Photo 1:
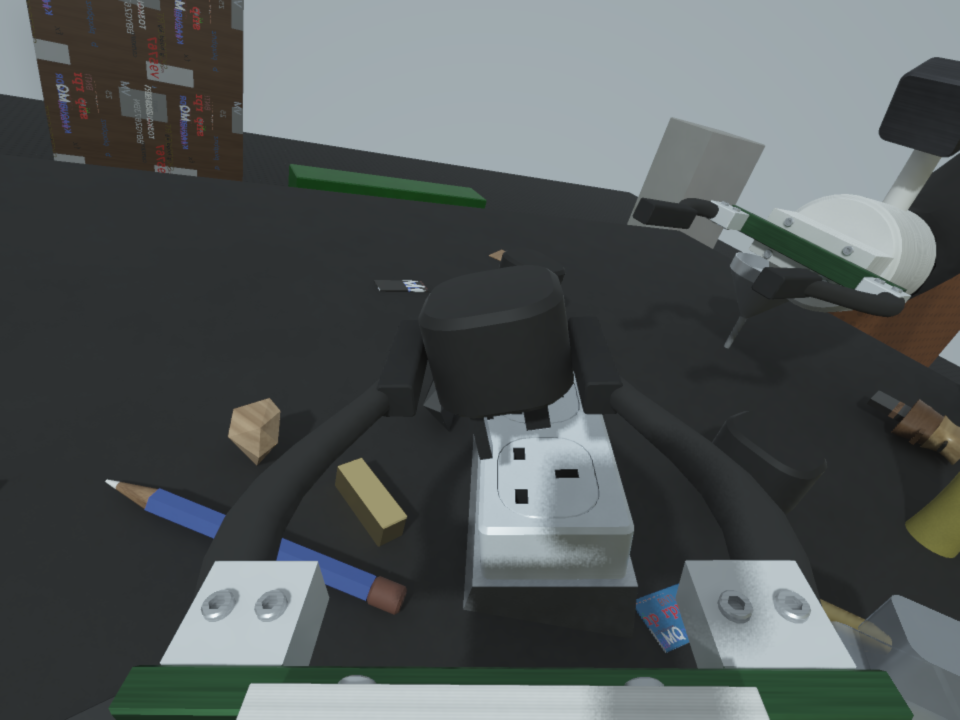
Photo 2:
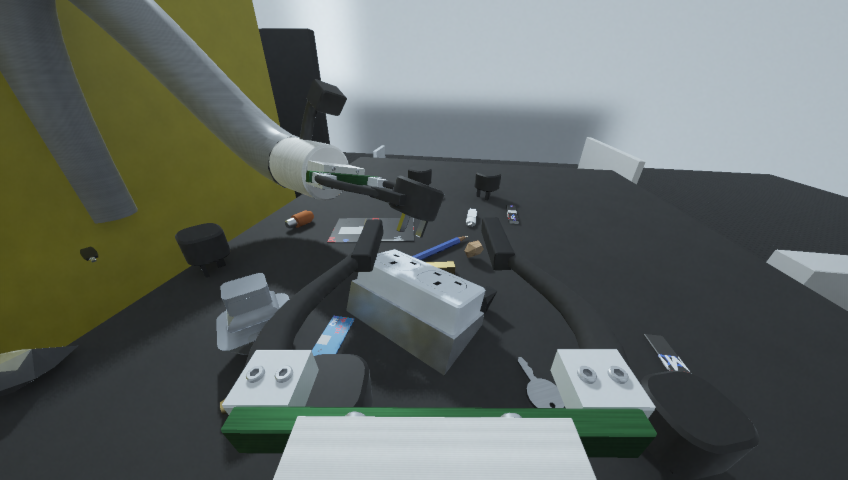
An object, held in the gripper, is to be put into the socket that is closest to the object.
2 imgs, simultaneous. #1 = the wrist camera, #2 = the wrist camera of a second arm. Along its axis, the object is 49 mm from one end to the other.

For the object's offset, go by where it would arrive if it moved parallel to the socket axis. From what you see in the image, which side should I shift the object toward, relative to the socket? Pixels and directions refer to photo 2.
The left
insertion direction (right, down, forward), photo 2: [-0.18, 0.94, 0.28]
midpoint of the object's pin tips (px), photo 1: (516, 430)
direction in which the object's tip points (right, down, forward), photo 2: [-0.35, 0.92, 0.19]
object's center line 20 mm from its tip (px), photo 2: (411, 212)
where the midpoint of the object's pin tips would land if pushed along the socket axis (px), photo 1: (516, 488)
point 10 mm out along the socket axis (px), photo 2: (400, 251)
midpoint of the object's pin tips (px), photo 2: (404, 231)
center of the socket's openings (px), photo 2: (398, 261)
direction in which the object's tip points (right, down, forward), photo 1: [0.19, 0.89, 0.42]
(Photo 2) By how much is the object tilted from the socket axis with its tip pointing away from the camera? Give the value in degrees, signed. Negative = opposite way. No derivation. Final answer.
-4
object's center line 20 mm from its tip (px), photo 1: (505, 377)
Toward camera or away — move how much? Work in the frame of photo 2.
13.2 mm toward the camera.
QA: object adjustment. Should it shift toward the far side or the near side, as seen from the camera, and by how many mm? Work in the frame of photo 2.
Near side, 13.2 mm
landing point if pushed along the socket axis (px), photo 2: (400, 256)
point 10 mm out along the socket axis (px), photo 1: (547, 453)
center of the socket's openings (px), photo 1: (546, 473)
